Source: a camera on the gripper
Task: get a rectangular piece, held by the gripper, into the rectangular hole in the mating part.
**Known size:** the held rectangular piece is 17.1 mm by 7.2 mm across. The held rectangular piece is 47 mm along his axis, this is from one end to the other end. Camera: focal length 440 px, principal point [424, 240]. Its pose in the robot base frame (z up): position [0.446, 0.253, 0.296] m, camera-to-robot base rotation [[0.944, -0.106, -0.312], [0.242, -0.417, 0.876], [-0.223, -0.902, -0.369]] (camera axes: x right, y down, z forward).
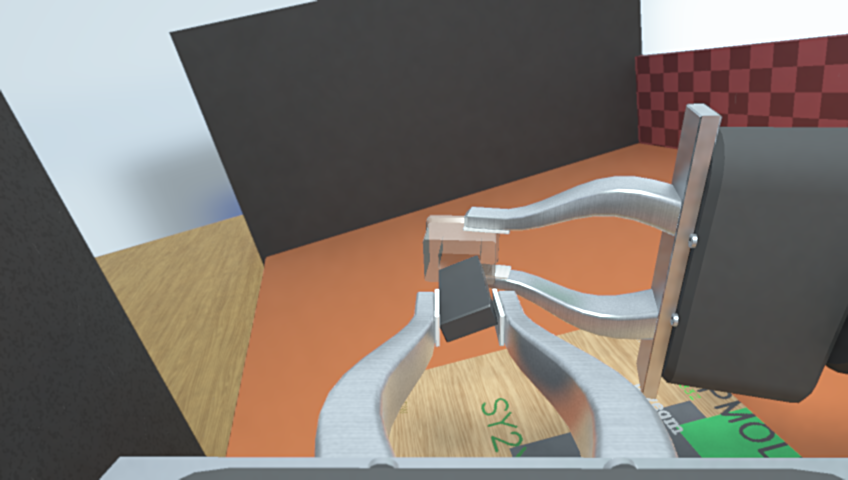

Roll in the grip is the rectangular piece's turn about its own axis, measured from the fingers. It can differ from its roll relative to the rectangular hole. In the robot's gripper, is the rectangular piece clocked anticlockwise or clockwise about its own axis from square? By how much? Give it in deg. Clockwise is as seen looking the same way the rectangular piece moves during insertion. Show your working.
Across its leading end, its midline runs from [442, 277] to [479, 262]
Square in the fingers, that would run from [440, 270] to [480, 269]
So it's rolled about 22° anticlockwise
=> 22° anticlockwise
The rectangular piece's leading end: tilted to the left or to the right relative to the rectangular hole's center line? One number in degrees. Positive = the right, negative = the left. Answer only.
-6
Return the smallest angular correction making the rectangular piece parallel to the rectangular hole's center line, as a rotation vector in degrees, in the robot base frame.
[8, 1, -9]
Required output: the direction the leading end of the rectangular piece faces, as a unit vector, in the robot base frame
[-0.24, 0.97, -0.10]
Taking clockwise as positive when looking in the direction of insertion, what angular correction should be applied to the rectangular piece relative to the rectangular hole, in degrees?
22°
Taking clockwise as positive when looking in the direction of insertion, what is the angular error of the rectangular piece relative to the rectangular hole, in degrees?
-22°
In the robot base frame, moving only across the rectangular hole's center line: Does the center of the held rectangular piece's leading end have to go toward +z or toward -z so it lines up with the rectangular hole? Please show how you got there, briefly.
Move to the right ≈ -1.2 mm, along [0.94, 0.10, -0.32]
Move further from the camera ≈ 1.6 mm, along [-0.33, 0.00, -0.95]
z: -1.2 × -0.32 + 1.6 × -0.95 = -1.1 mm
=> -z
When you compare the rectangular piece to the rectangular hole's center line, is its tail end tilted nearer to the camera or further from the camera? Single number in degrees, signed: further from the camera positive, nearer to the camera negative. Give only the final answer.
-10
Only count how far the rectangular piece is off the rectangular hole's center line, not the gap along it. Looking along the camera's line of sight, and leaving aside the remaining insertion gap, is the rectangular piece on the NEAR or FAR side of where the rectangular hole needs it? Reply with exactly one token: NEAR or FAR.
NEAR
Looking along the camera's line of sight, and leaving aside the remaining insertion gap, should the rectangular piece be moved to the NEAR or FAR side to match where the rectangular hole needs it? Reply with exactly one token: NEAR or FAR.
FAR
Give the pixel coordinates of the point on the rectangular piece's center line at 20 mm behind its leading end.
[463, 289]
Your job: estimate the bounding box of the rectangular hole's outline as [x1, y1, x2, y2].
[438, 253, 480, 271]
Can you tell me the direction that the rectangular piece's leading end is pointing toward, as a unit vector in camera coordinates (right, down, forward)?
[0.03, -0.29, 0.96]
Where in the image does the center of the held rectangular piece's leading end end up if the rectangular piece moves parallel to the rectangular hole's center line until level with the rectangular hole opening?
[462, 259]
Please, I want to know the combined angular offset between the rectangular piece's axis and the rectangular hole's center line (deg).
12
